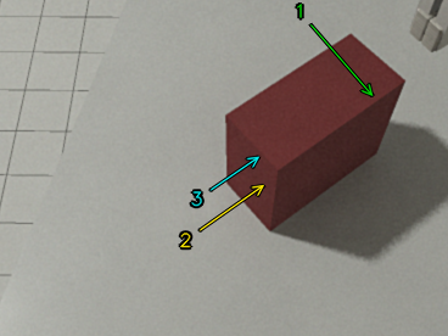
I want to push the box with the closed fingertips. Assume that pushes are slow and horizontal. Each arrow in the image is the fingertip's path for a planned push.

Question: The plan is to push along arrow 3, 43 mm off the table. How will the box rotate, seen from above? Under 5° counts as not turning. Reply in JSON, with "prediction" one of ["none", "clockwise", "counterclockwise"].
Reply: {"prediction": "none"}
